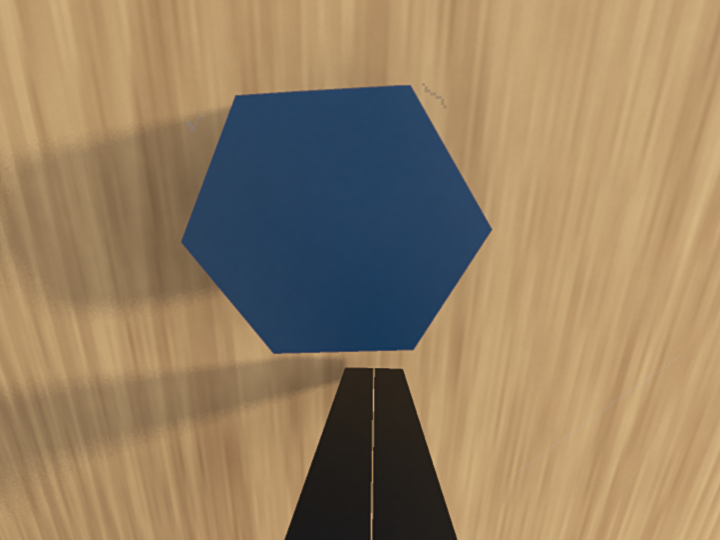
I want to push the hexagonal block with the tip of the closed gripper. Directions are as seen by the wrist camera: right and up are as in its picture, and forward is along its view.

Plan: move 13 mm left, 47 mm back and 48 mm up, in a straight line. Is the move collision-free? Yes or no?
No

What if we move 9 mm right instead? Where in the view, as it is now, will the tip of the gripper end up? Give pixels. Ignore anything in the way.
(409, 376)
